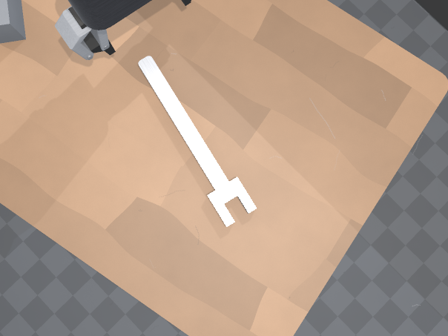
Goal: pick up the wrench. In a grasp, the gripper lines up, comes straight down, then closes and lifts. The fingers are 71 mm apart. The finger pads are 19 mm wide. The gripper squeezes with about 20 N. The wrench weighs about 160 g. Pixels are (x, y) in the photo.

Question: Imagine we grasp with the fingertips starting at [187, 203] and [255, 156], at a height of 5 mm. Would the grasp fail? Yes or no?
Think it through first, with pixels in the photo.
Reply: Way in: clear.
The fingers overlap it by 3 mm from their tips.
Width at the pads: 29 mm
Once gripped, the pads press on it head-on.
Weight: about 160 g
Center of mass: [196, 144], 41 mm horizontally from the middle of where it's gripped
The pads can hold that.
Answer: No
